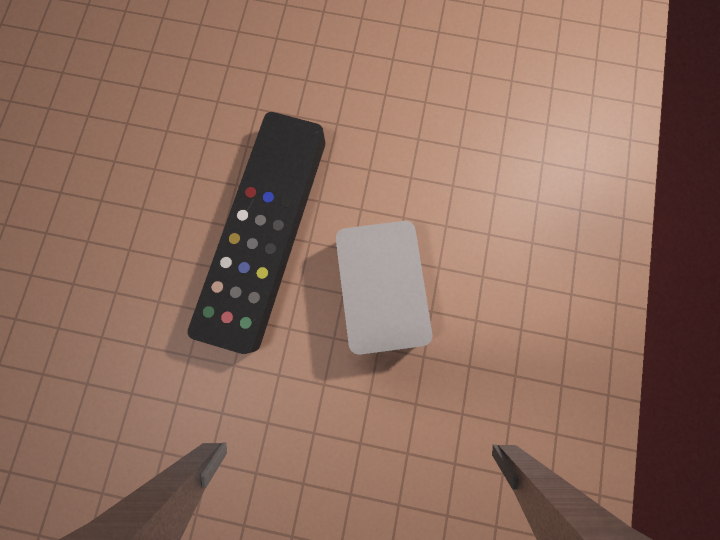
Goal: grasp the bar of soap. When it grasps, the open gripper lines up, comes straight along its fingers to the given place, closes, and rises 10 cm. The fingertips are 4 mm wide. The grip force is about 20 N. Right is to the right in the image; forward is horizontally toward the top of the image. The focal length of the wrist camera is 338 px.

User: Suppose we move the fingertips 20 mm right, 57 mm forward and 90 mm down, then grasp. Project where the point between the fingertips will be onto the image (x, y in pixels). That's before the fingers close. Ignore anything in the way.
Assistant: (391, 299)

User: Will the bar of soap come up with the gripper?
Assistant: Yes.
